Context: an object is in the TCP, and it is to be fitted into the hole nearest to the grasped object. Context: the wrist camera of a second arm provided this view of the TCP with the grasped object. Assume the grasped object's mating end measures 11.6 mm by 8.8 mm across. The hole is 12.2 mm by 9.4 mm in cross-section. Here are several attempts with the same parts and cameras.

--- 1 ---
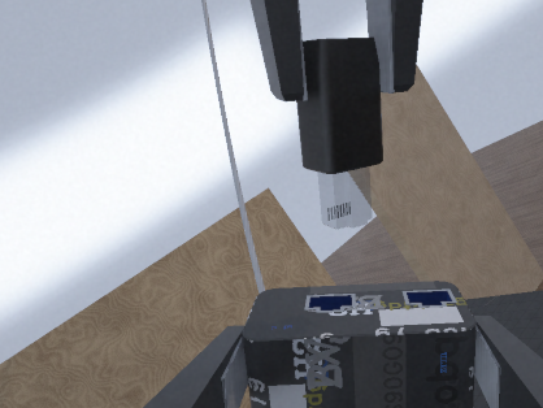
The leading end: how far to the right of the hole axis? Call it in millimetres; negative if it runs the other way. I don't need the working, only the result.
5.7
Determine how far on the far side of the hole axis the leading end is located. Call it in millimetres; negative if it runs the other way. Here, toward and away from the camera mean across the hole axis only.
-5.3
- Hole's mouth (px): (330, 301)
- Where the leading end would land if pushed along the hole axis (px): (351, 308)

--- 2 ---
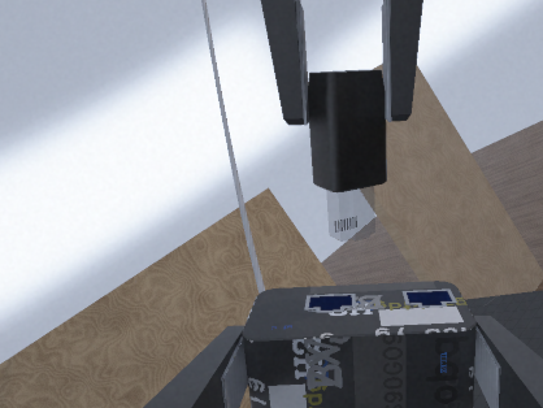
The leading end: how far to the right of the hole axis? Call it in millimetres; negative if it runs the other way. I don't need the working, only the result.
7.2
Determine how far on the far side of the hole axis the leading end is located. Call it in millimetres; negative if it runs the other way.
4.8
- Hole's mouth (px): (330, 301)
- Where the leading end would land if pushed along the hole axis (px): (354, 293)

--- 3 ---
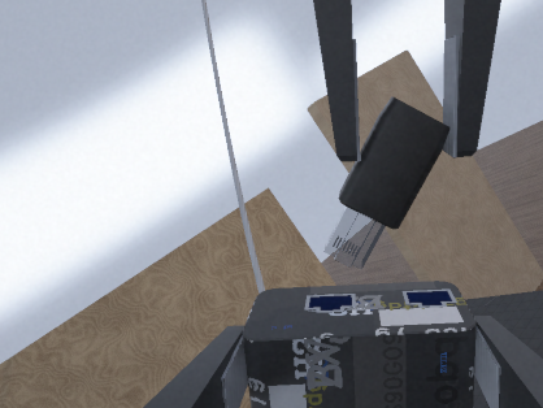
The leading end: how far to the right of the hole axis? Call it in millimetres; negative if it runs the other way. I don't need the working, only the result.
4.2
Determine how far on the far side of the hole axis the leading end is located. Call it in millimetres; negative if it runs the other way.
0.1
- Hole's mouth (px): (330, 301)
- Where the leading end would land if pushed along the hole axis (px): (345, 300)

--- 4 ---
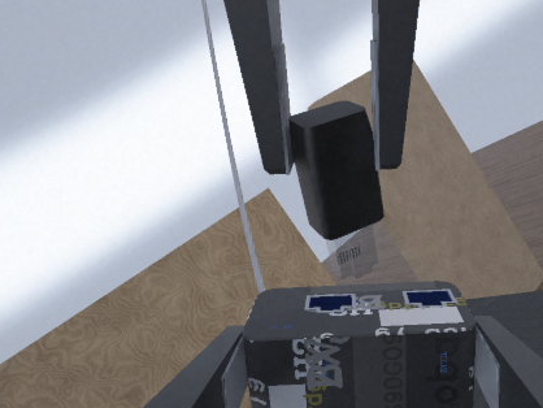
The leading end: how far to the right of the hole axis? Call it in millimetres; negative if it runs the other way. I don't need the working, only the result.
7.5
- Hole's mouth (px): (330, 301)
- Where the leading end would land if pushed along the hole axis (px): (356, 300)

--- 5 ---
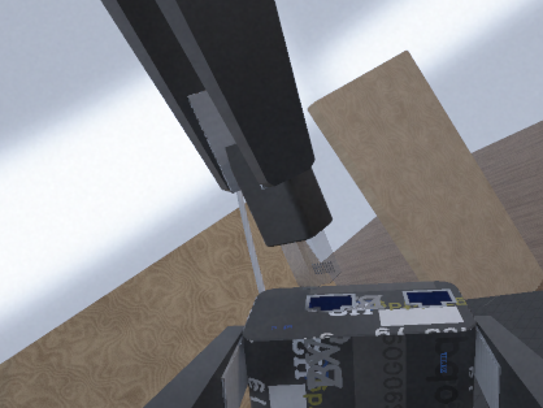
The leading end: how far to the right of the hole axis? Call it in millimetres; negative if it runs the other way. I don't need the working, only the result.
-2.6
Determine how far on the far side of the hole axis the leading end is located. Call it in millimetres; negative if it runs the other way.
3.5
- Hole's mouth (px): (330, 301)
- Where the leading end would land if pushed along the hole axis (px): (321, 296)

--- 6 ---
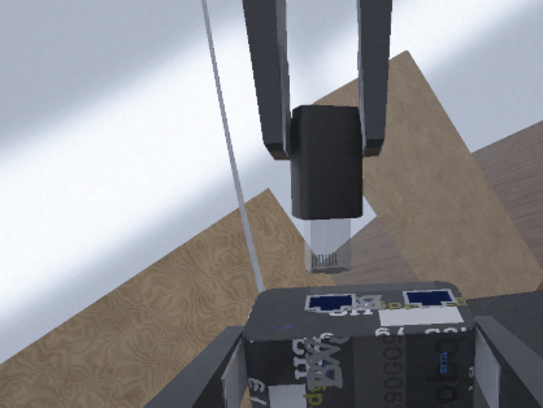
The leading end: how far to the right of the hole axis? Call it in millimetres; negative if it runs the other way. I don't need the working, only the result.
-0.2
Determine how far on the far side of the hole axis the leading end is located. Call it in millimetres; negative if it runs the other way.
0.0
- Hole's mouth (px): (330, 301)
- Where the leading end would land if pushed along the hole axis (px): (329, 301)

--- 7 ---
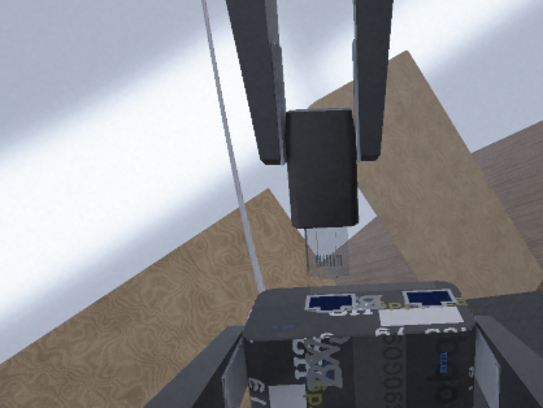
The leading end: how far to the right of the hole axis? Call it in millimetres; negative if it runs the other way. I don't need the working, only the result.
0.0
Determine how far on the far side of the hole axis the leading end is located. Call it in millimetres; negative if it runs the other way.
0.0
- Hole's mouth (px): (330, 301)
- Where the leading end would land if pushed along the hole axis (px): (330, 301)

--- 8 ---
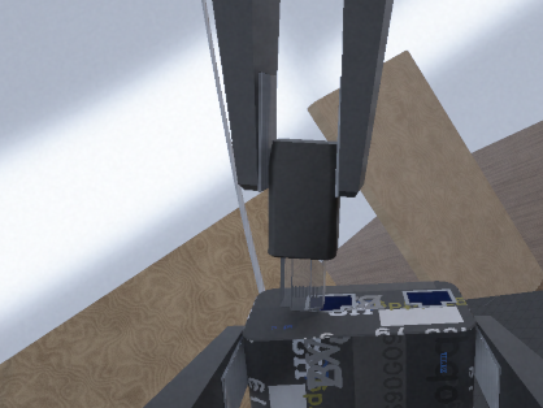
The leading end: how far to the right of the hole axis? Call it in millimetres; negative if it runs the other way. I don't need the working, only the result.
-7.9
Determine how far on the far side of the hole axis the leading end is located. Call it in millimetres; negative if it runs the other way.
-3.7
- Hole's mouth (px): (330, 301)
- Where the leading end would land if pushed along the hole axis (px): (303, 309)
